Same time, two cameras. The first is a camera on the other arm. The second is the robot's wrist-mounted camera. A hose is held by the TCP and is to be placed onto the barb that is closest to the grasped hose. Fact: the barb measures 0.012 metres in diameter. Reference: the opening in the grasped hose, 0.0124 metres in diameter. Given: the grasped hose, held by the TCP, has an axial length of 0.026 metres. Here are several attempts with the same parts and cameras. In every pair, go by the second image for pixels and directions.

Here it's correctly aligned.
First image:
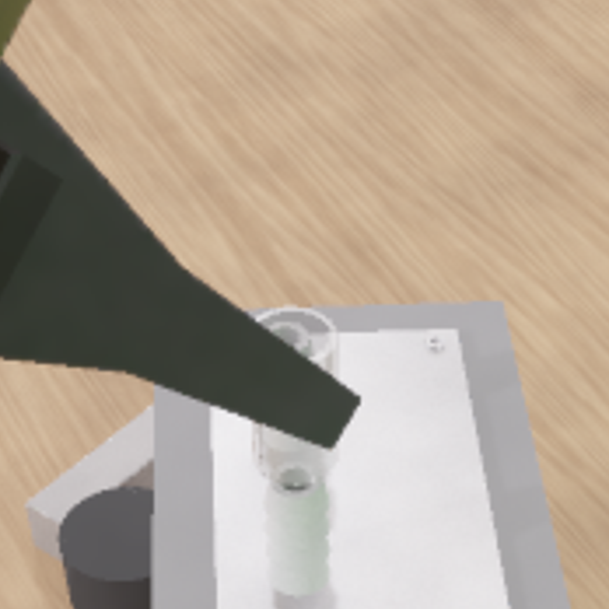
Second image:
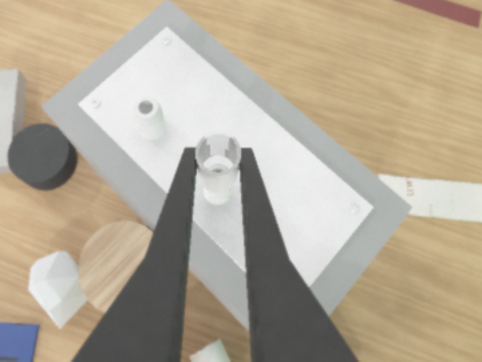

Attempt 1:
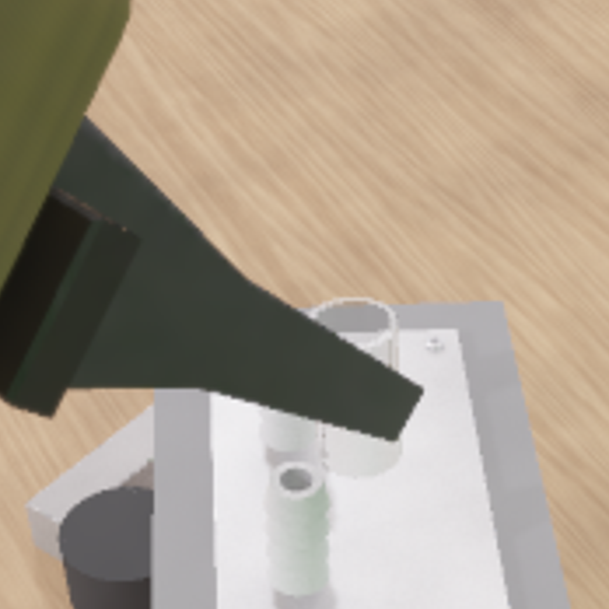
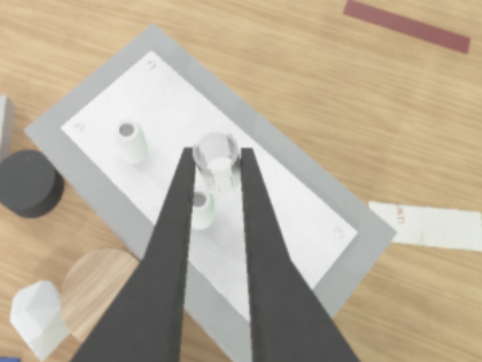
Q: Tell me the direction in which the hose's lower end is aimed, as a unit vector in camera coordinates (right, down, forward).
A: [0.08, 0.48, 0.87]

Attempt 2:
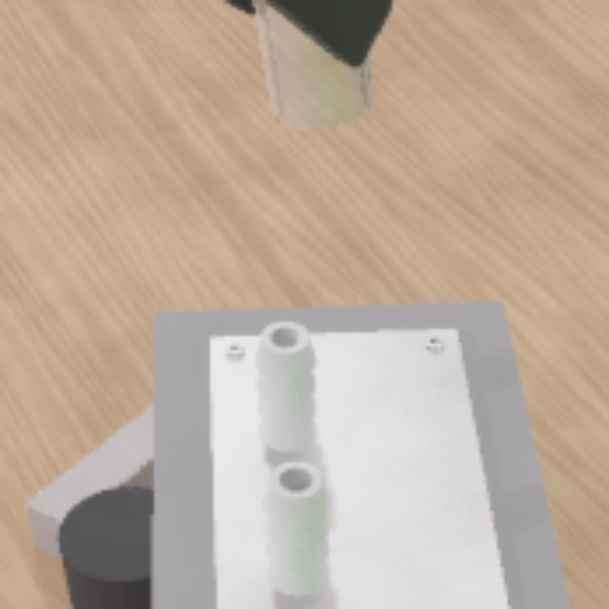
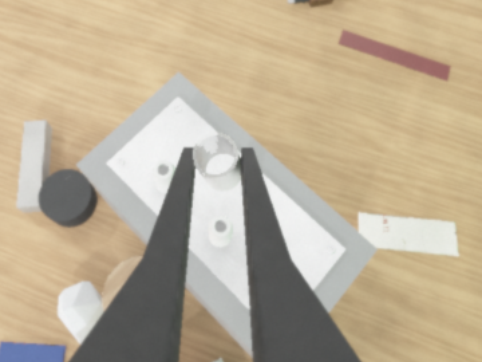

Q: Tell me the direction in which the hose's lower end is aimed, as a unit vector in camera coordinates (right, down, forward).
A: [0.09, 0.39, 0.92]
